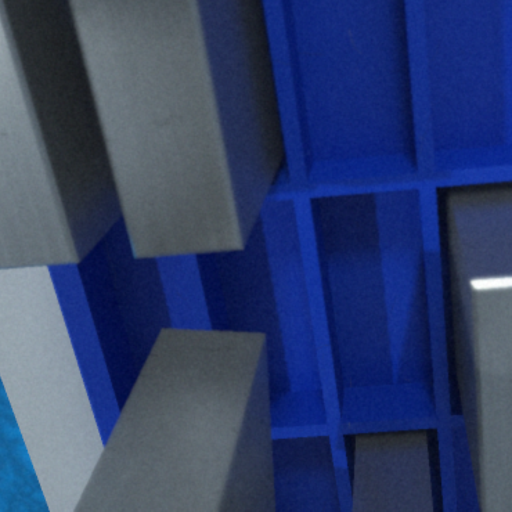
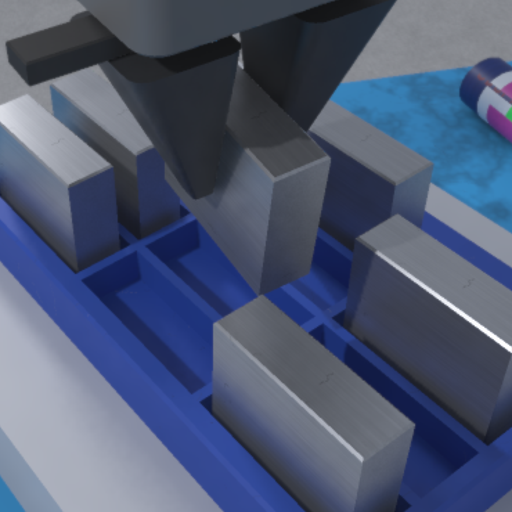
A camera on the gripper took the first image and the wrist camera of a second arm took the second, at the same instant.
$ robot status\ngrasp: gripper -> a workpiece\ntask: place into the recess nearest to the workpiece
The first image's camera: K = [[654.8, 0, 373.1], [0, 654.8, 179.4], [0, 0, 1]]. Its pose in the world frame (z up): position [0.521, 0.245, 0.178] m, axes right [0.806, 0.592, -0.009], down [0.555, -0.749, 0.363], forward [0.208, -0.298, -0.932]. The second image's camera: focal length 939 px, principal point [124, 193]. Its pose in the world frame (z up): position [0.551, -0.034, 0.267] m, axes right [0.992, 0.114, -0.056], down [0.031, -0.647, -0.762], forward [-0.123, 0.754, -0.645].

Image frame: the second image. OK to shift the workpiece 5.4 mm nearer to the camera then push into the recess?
Not yet. That move goes the wrong way. Swing the workpiece's rear end 2° to the left and 6° further from the camera, pivoting on its leading end. Twist it 7° anticlockwise, as seen from its rear end. Shift the workpiece 5.4 mm further from the camera. Then slide it straight in.
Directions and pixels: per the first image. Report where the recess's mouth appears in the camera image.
[261, 323]
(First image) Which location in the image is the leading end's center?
[226, 439]
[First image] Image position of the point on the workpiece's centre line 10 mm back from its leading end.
[211, 490]
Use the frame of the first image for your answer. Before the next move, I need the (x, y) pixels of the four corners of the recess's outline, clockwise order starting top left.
[185, 208], [293, 199], [327, 424], [233, 430]
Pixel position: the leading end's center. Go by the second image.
[233, 225]
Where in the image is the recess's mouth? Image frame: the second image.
[226, 279]
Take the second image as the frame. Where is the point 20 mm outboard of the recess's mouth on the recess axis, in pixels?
[227, 231]
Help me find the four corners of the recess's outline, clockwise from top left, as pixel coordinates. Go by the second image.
[144, 246], [197, 218], [315, 316], [260, 351]
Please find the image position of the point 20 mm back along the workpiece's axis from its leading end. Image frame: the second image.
[237, 175]
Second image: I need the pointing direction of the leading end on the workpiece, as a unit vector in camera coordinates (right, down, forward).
[0.02, 0.69, 0.73]
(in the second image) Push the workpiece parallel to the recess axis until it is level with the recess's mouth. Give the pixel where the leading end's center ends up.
[231, 292]
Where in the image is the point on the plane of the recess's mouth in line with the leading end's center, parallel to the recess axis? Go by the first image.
[254, 345]
